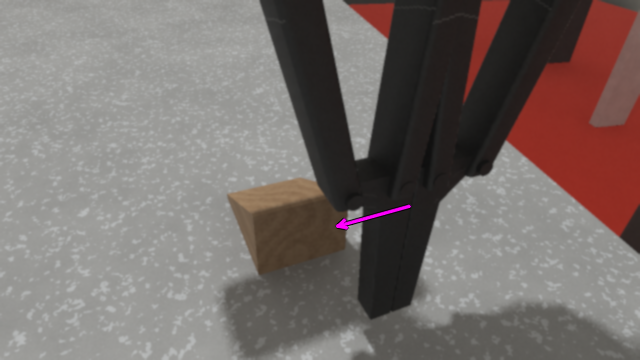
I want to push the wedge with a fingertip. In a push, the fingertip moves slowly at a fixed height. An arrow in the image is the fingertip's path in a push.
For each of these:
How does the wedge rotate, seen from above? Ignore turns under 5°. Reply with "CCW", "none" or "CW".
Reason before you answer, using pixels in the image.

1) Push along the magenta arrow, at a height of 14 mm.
Center of mass: [287, 214]
Path: [409, 206] to [337, 226]
Looking along the push, its line passes 19 mm left of the center of mass.
Pushing on the left turns it clockwise.
Answer: CW
